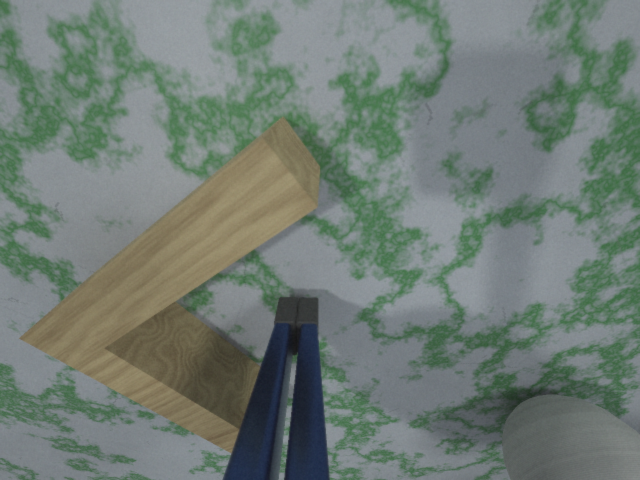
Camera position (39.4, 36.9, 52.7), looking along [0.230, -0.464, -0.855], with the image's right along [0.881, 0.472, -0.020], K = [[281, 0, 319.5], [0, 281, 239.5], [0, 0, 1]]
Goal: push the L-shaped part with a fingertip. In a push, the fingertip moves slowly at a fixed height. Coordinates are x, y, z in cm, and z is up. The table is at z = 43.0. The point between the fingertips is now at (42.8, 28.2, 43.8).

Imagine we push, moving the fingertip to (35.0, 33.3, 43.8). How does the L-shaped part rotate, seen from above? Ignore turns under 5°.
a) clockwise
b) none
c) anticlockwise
c
